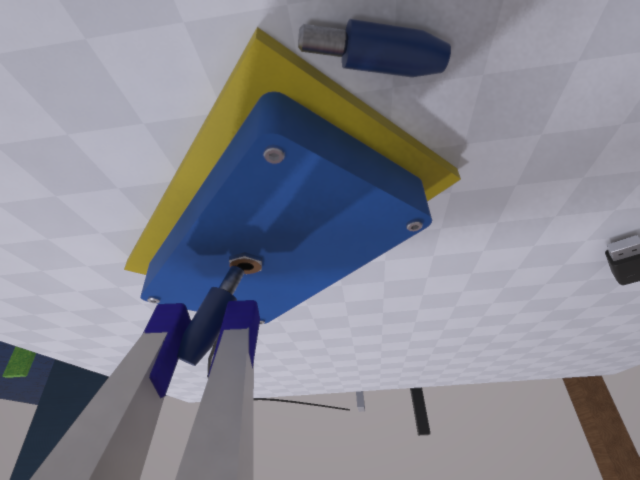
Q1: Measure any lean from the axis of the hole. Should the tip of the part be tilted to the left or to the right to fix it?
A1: The tip should be tilted to the left.

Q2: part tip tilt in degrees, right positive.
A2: 21.7

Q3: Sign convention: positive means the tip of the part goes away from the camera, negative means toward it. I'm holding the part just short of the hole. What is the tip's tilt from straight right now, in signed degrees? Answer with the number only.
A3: -5.9

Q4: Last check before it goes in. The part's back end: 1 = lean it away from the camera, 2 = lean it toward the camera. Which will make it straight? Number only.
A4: 2

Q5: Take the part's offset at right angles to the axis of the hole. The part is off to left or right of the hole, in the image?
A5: Left

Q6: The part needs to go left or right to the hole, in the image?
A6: Right

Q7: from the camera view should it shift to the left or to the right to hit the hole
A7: to the right
